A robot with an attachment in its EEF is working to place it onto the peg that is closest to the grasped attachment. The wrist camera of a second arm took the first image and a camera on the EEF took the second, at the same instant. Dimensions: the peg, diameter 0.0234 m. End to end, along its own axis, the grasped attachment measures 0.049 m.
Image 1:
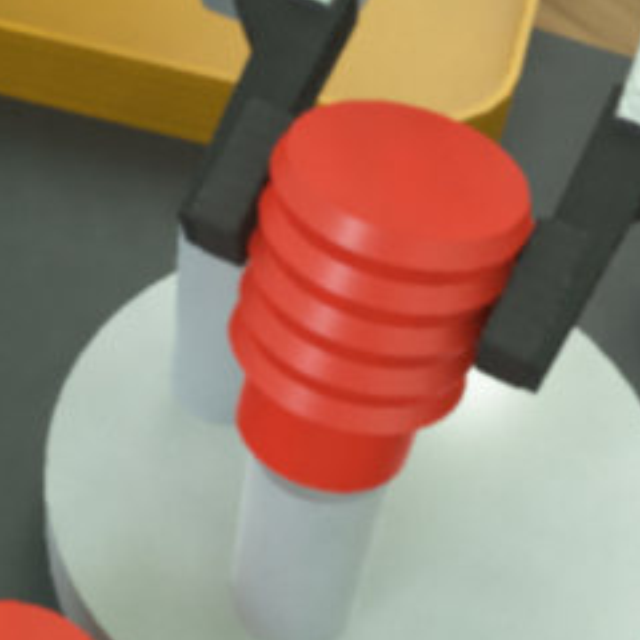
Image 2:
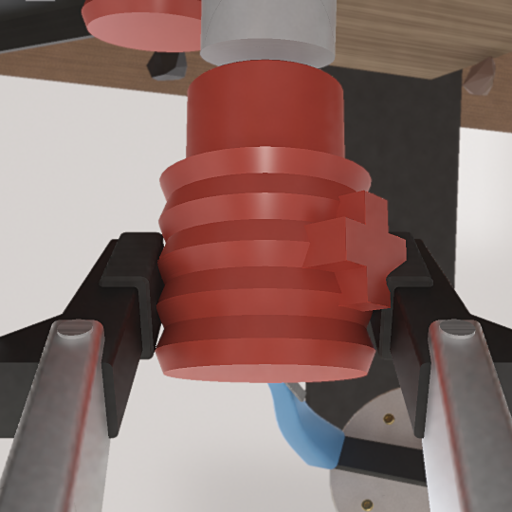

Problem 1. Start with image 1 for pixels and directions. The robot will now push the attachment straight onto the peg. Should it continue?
Not yet. Swing the attachment's rear end 4.9 degrees to the left and 12.3 degrees nearer to the camera, pivoting on its leading end. Move the attachment 0.8 mm to the right and 2.2 mm further from the camera. Then slide it straight on.
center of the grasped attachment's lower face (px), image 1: (322, 429)
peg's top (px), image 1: (324, 442)
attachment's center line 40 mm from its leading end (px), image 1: (389, 222)
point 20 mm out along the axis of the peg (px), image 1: (340, 364)
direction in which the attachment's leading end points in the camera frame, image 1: [-0.17, 0.75, 0.63]
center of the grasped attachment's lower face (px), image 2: (265, 95)
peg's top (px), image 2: (267, 57)
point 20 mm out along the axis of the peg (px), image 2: (264, 172)
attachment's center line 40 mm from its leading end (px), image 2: (265, 318)
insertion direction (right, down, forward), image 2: [0.03, -1.00, -0.03]
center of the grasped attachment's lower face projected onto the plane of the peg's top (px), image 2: (266, 60)
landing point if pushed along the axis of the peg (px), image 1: (317, 452)
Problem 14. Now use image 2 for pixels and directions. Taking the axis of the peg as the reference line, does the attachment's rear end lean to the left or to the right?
right
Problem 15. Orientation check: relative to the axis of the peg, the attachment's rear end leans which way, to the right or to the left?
right
